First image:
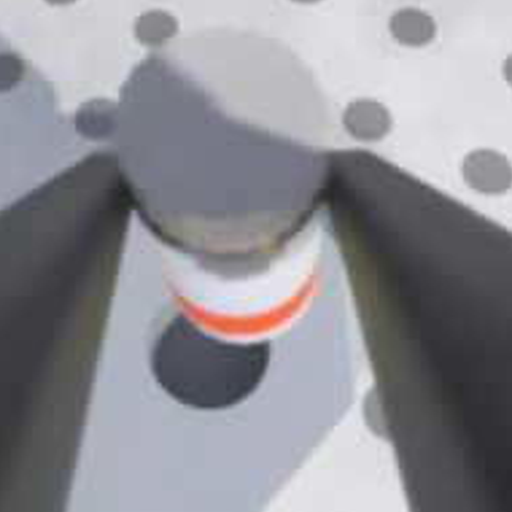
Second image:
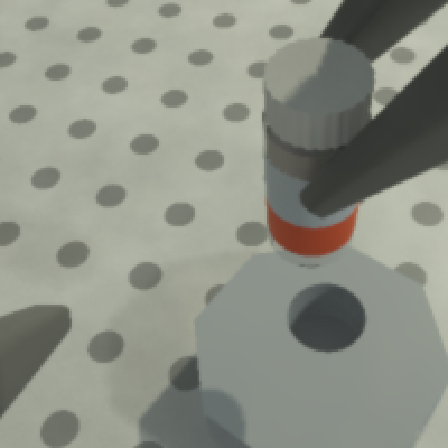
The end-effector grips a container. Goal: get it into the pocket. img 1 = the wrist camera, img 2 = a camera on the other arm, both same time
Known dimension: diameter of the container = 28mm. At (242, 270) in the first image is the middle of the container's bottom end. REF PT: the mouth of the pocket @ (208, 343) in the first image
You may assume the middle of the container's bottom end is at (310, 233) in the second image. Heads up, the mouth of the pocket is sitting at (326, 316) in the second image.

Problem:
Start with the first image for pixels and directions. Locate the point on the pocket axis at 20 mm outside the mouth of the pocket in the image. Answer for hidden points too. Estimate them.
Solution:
(205, 324)

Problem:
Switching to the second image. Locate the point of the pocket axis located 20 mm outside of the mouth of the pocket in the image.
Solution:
(328, 287)

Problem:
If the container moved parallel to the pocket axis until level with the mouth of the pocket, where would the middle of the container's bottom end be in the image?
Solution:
(308, 300)

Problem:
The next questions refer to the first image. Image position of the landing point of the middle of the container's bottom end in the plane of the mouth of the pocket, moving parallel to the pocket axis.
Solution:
(241, 320)

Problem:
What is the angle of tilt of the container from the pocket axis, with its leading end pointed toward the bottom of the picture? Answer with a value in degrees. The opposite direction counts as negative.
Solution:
0

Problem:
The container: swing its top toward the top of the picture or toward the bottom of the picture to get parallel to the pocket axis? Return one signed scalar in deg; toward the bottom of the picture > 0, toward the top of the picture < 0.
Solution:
0

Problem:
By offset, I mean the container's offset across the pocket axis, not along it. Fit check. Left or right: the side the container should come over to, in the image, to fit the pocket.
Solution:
Left

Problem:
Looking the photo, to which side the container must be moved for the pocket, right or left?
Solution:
Left

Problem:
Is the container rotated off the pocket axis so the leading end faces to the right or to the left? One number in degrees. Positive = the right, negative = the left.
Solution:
+3

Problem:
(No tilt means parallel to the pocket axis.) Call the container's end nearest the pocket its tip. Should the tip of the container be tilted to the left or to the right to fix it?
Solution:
The tip should be tilted to the left.

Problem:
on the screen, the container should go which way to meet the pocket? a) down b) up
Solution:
a

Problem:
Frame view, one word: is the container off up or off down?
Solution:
up
